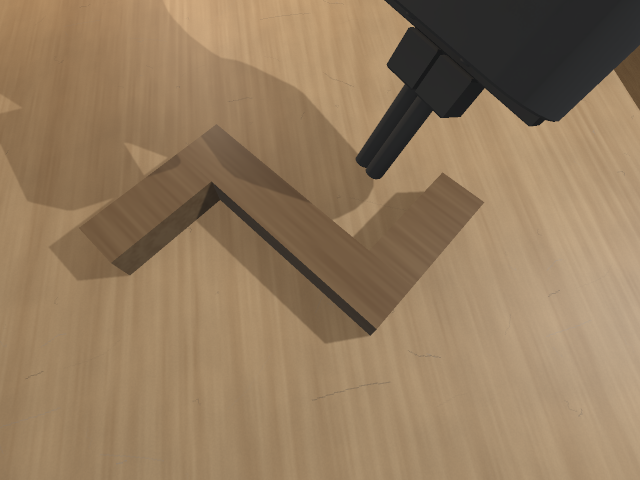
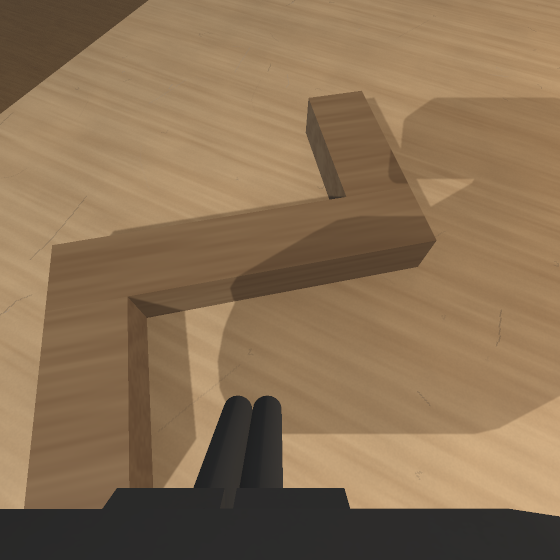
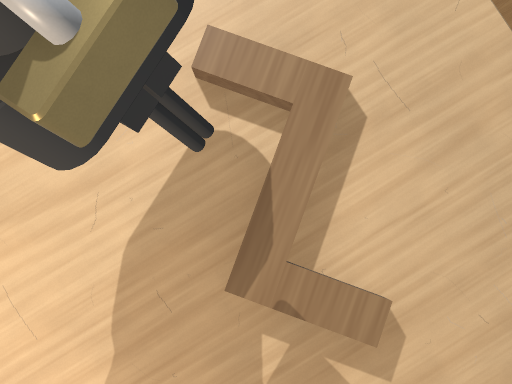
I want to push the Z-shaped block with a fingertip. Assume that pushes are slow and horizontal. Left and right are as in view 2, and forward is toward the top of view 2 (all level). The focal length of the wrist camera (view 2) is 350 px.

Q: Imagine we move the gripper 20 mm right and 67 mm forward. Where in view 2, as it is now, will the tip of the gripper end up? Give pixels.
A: (305, 245)

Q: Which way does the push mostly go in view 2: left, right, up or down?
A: up

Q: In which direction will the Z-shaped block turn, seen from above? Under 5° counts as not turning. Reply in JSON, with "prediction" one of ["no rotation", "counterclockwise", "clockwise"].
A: {"prediction": "counterclockwise"}
